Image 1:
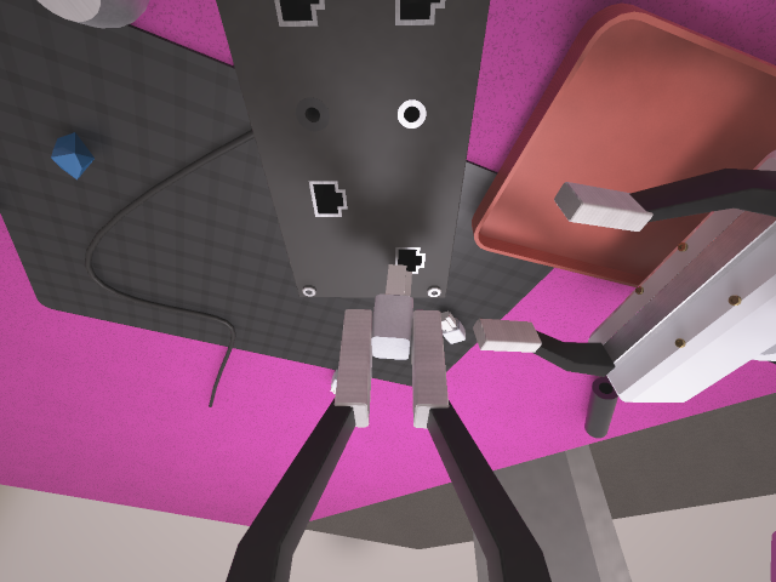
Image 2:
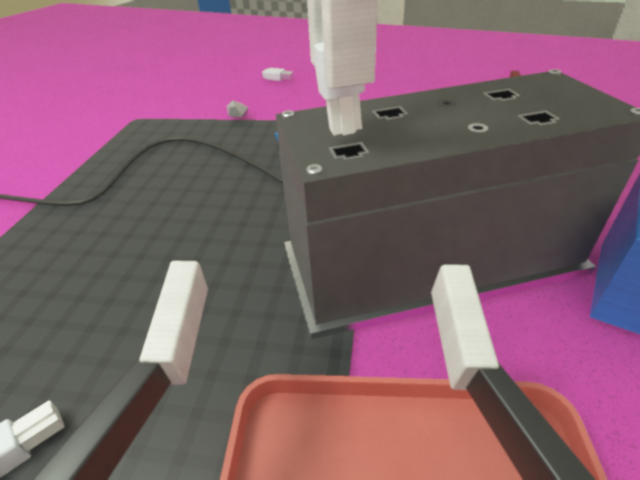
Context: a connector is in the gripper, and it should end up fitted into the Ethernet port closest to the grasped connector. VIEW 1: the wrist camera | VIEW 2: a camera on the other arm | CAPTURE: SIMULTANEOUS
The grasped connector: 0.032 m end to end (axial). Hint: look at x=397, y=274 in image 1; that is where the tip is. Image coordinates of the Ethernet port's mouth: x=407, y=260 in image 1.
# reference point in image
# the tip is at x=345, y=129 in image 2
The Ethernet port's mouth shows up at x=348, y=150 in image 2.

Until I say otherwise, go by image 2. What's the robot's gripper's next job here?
Swing the connector's back end 5 deg right and 2 deg to the near side, pivoting on its tip. Move the connector 1.1 mm right and 3.6 mm to the near side. Then slide it straight in.
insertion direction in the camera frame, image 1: [0.02, -0.75, 0.66]
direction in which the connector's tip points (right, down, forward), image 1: [0.09, -0.80, 0.60]
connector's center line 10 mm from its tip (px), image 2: x=343, y=105
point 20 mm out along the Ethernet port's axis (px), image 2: x=348, y=102
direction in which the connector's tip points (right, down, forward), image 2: [0.15, 0.78, 0.61]
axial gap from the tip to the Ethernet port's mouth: 7.4 mm
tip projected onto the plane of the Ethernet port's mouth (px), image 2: x=345, y=146
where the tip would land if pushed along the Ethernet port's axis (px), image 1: x=397, y=260
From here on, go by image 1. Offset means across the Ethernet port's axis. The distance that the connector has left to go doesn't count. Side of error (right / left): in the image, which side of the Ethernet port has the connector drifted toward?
Left
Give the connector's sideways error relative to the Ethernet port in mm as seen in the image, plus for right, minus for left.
-3.8 mm
